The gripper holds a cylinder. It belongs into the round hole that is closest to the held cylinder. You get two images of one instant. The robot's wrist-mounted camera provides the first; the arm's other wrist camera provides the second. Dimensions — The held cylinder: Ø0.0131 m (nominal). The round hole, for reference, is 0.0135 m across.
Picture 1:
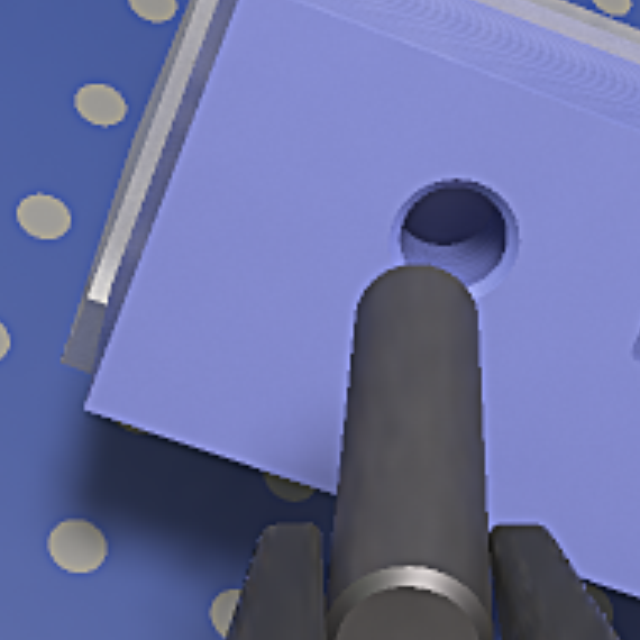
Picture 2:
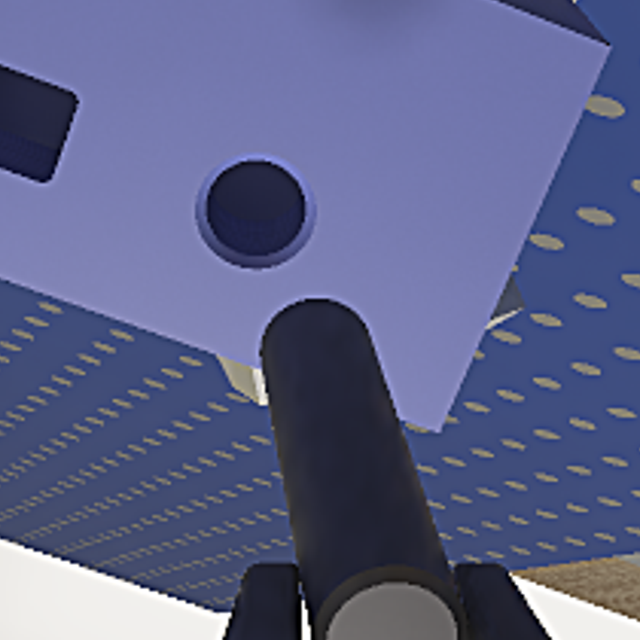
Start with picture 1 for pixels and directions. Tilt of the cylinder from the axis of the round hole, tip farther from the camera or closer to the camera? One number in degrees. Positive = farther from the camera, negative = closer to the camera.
1

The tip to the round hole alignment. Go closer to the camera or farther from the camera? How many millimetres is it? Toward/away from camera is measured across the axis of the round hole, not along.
6 mm farther

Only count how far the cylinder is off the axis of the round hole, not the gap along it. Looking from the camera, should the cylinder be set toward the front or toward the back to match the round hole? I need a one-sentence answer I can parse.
It should be set toward the back.

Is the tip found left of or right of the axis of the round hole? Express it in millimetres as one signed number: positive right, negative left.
-6

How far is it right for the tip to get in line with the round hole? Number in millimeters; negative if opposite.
6

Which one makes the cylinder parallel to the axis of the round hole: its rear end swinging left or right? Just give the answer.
right
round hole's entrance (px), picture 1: [454, 241]
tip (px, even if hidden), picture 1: [416, 318]
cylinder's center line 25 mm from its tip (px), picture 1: [414, 413]
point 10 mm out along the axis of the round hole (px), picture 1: [460, 269]
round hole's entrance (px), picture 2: [256, 211]
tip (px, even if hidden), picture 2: [315, 348]
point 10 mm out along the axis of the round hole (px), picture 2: [255, 233]
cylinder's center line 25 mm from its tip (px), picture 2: [337, 432]
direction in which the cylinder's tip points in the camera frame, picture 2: [-0.12, -0.37, 0.92]
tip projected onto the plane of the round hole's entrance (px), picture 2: [308, 247]
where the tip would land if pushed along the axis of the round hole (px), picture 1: [398, 203]

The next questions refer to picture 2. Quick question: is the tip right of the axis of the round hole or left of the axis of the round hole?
right

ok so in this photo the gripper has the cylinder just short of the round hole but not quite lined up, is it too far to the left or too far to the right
too far to the right

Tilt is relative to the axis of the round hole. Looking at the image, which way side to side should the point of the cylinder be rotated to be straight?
Right
